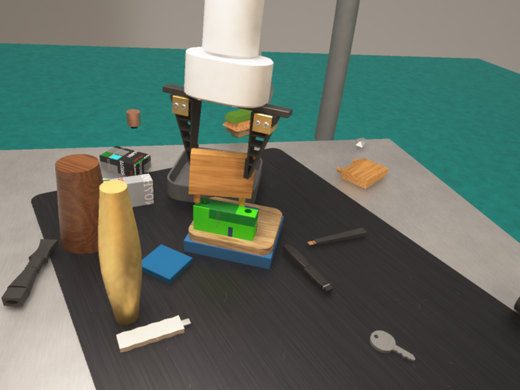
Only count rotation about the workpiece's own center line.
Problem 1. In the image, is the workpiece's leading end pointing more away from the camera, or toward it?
Away

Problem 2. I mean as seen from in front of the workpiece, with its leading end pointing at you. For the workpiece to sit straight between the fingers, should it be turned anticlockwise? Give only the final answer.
Yes
